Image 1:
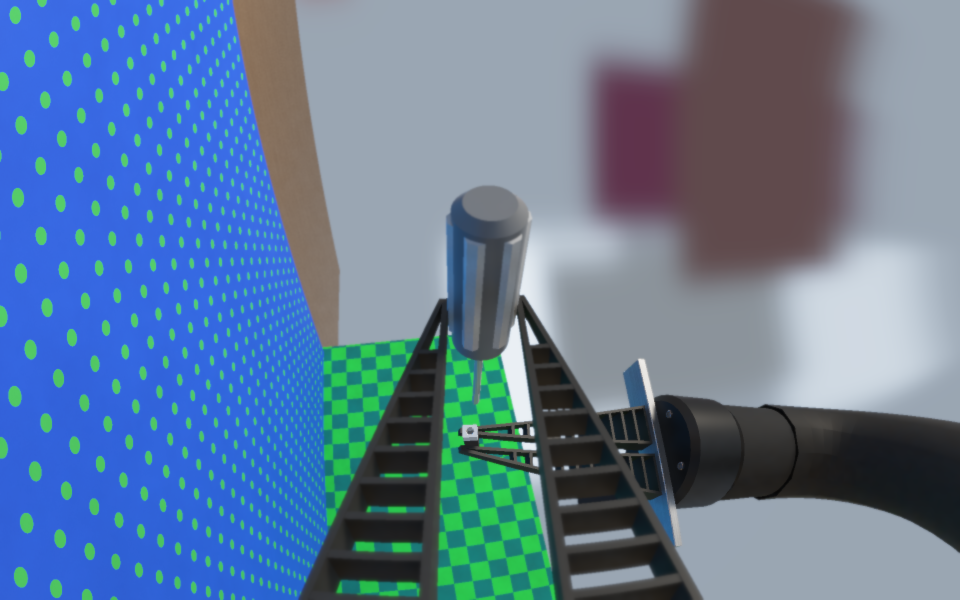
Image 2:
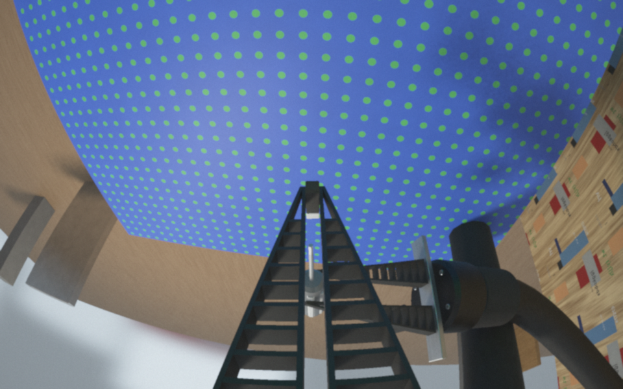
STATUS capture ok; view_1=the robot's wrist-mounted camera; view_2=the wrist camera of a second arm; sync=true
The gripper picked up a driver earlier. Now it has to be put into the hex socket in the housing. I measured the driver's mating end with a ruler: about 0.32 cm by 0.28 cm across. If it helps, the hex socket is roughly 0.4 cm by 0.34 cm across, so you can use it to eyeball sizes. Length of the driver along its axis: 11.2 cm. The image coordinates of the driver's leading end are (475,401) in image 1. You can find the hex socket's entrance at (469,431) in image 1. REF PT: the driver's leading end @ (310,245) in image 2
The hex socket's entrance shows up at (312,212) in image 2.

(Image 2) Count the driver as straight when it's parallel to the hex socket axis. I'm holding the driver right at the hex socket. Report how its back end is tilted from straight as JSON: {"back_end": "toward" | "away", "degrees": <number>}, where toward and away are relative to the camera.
{"back_end": "toward", "degrees": 5}

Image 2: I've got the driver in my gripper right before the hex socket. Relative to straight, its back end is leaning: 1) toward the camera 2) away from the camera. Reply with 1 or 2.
1

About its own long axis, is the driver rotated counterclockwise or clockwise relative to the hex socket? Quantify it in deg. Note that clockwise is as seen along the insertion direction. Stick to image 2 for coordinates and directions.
Unclear from this view: probably between 26° clockwise and 13° counterclockwise. A closer look or another angle would help.

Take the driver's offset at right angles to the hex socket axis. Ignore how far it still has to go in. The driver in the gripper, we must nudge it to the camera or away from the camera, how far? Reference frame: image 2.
Away from the camera, 4.5 mm.

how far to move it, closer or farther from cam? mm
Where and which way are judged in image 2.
farther, 4.5 mm
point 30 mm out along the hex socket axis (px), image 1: (465,405)
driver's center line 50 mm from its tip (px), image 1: (480,338)
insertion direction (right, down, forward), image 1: [0.05, 0.60, 0.80]
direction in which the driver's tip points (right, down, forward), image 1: [-0.04, 0.60, 0.80]
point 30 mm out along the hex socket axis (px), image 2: (313,238)
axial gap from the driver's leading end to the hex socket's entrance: 29.9 mm
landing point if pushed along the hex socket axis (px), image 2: (309,220)
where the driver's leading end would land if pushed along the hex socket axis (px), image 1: (478,427)

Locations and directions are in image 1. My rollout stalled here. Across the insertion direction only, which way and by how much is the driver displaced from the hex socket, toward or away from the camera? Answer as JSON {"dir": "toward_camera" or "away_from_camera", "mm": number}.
{"dir": "away_from_camera", "mm": 1.1}

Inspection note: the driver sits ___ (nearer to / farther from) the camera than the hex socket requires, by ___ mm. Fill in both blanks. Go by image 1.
Farther from, 1.1 mm

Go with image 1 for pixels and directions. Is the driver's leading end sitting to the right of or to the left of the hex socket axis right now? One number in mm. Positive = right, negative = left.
+4.6

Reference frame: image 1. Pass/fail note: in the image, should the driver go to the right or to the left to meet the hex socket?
To the left
